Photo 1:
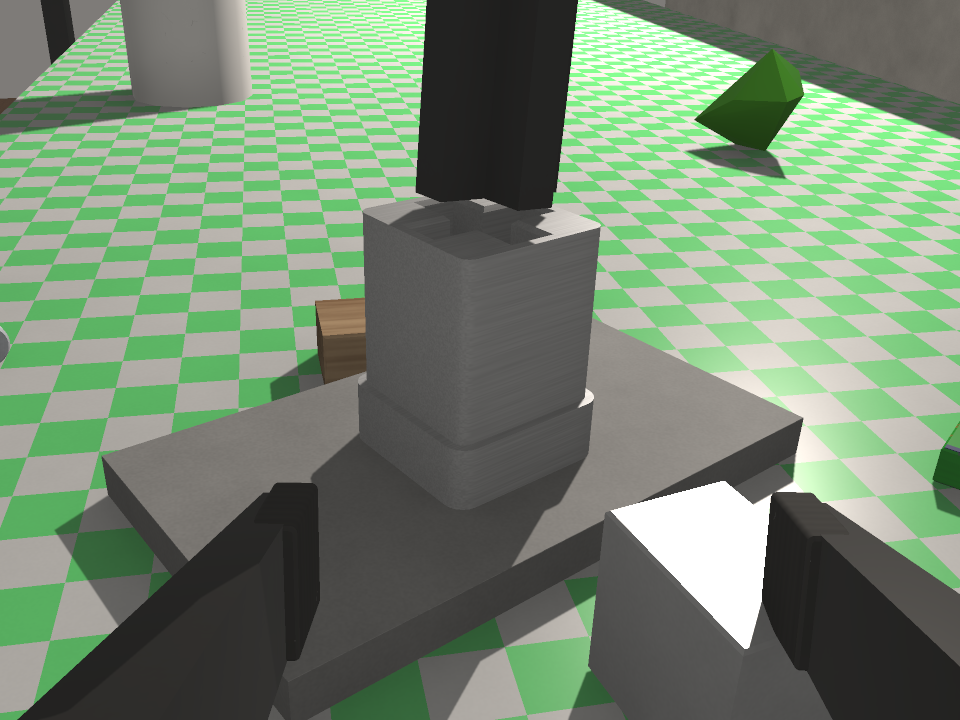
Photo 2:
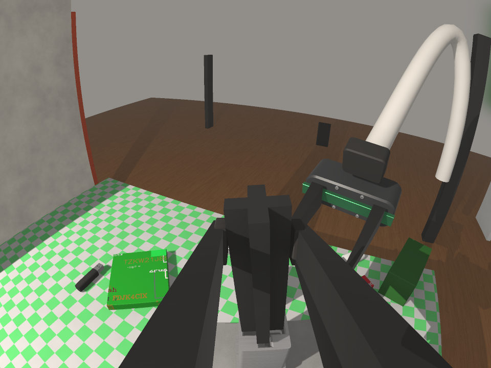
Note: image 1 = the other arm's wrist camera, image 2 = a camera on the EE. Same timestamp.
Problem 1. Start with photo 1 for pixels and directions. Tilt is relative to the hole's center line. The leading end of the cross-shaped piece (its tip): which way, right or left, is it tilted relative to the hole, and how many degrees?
Left, 3°

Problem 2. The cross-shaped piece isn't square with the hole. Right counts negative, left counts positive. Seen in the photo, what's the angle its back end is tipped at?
-3°

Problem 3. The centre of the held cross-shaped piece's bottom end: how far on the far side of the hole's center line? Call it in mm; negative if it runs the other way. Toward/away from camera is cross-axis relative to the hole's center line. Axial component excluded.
1

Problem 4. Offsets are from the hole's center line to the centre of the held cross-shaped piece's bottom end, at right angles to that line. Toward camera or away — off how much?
1 mm away from the camera.

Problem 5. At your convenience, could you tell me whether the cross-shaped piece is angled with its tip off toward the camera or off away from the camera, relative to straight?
Toward

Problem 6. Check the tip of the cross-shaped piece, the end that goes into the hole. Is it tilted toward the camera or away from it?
Toward the camera
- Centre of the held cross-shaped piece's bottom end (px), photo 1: (487, 192)
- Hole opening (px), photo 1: (480, 217)
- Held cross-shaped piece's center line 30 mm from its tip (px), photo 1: (501, 37)
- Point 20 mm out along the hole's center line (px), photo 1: (484, 119)
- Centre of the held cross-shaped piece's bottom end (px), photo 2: (262, 325)
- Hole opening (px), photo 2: (264, 329)
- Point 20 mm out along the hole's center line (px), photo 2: (266, 314)
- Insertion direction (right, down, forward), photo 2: [-0.02, 0.88, 0.48]
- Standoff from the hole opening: 5 mm
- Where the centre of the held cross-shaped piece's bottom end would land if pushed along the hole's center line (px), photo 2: (261, 329)
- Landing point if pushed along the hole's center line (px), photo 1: (486, 216)

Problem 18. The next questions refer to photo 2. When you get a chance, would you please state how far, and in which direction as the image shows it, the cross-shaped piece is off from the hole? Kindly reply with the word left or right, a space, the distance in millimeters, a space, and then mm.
left 2 mm
